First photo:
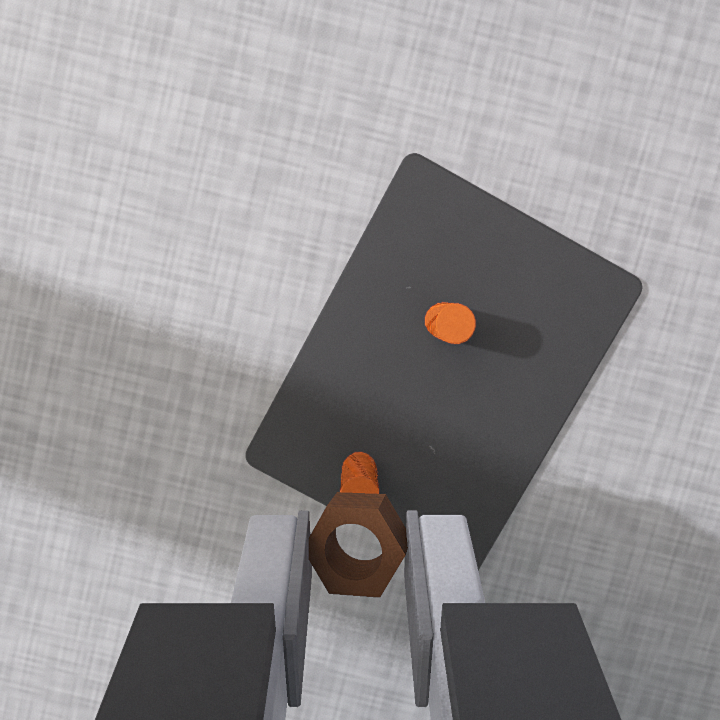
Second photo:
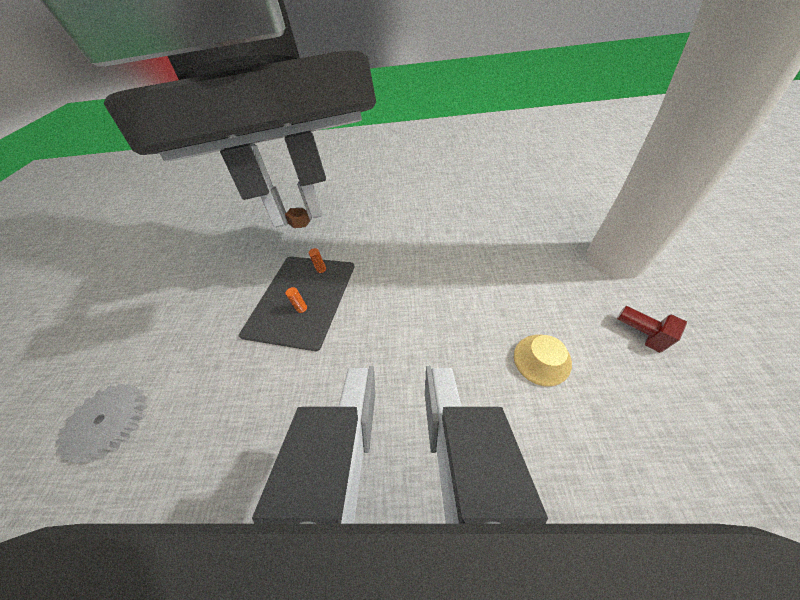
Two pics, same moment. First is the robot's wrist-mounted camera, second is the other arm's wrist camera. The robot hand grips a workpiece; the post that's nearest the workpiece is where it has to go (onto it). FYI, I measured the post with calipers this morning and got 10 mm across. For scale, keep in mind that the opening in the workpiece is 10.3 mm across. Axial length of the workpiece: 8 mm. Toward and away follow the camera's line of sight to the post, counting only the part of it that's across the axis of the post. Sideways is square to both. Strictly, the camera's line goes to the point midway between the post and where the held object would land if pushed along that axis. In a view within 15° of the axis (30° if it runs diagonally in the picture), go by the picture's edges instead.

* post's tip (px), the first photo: (359,495)
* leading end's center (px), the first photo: (362,533)
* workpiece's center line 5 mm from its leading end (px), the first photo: (357,544)
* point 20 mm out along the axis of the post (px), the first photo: (359,524)
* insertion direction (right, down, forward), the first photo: [0.00, -0.10, 1.00]
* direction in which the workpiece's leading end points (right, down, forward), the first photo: [0.20, -0.11, 0.97]
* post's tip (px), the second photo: (313,251)
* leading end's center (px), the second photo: (298,222)
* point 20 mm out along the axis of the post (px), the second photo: (305,234)
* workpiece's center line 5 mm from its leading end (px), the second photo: (297,217)
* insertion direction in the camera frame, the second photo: [0.08, 0.60, 0.80]
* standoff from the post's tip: 36.0 mm
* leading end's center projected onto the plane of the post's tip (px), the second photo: (313,254)
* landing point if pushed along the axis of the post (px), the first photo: (361,479)
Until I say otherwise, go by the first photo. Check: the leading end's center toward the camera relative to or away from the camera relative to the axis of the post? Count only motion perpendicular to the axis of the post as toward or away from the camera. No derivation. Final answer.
toward
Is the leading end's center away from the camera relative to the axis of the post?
no
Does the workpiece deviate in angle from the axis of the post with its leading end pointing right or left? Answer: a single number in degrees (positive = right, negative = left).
+12
